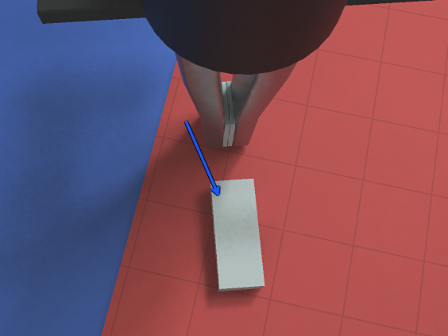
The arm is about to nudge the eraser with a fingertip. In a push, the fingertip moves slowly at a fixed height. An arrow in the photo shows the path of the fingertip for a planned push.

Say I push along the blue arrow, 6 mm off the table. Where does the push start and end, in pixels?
From (186, 122) to (217, 194)

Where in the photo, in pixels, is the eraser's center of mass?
(236, 234)

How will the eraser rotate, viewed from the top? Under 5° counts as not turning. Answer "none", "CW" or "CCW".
none
